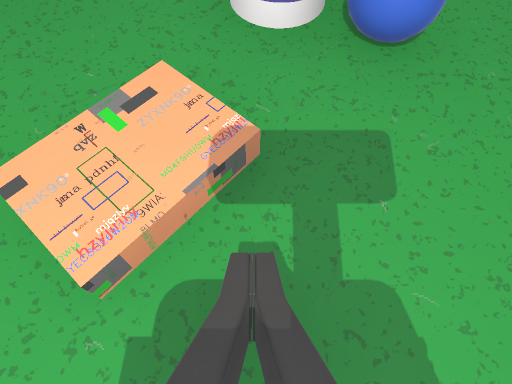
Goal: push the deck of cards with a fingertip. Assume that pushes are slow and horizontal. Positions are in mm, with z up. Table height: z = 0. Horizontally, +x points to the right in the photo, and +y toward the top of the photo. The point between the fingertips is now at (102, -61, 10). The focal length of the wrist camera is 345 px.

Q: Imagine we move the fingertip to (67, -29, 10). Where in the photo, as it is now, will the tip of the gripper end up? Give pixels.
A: (161, 190)

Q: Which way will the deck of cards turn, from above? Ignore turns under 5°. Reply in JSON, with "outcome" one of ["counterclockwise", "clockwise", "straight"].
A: {"outcome": "straight"}
